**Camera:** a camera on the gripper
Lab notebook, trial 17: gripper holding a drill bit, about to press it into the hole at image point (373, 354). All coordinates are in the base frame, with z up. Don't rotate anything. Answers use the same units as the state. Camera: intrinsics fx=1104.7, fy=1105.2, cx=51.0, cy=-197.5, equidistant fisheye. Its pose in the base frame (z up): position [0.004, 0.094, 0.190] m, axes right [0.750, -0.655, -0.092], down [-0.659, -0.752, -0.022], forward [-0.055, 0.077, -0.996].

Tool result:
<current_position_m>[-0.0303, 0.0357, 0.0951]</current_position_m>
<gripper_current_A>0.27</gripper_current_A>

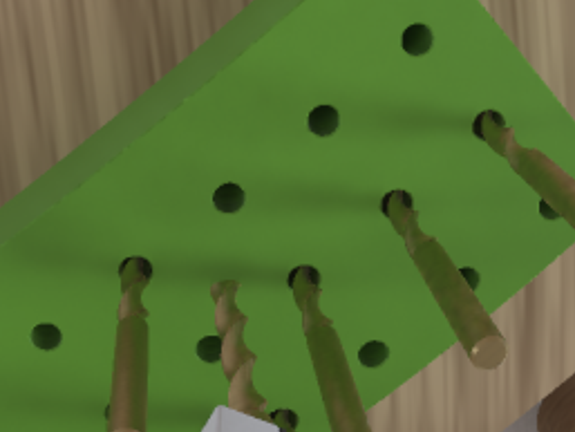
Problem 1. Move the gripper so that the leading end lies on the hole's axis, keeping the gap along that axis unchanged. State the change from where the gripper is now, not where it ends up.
[0.0065, -0.0316, 0.0000]

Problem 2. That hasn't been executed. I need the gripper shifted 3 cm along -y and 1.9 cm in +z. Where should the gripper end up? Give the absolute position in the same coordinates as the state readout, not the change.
[-0.0303, 0.0057, 0.1141]
